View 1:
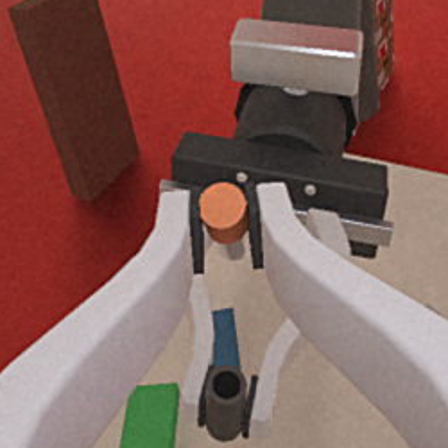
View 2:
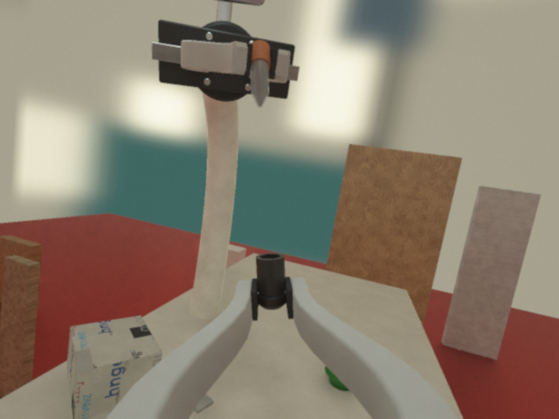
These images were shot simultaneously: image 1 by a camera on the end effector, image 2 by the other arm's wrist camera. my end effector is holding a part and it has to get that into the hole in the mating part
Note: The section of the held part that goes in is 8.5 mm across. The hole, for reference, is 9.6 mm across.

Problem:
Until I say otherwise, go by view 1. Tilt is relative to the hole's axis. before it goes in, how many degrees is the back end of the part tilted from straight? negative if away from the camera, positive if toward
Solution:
+25°
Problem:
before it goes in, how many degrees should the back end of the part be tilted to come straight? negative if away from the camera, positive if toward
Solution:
-25°
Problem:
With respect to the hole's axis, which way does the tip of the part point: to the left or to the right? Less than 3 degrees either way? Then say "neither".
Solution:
Right
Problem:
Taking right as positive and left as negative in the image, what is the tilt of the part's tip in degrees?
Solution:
6°
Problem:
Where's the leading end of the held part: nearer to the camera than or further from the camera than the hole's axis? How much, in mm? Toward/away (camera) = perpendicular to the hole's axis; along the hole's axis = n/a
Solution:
Nearer, 5.5 mm
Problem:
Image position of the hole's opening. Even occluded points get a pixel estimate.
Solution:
(226, 384)
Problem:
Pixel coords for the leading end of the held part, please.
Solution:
(236, 252)
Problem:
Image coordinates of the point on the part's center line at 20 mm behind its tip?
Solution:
(228, 228)
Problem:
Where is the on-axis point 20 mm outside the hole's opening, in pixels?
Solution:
(228, 347)
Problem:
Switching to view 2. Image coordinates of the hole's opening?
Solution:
(270, 256)
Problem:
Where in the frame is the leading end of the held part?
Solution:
(259, 106)
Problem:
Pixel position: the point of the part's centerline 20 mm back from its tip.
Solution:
(259, 72)
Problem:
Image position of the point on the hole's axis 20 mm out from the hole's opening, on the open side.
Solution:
(268, 214)
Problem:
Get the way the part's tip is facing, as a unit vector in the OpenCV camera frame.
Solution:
[0.01, 0.94, -0.34]
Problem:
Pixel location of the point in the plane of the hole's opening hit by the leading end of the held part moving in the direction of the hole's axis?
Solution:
(266, 253)
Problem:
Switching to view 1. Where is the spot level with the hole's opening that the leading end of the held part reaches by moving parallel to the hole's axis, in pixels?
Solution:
(227, 401)
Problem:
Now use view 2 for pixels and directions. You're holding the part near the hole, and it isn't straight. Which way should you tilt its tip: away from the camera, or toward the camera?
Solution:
away
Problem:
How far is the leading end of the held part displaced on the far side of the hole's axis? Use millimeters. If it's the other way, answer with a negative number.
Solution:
5.3
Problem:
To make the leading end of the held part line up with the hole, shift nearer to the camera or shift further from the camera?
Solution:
Nearer
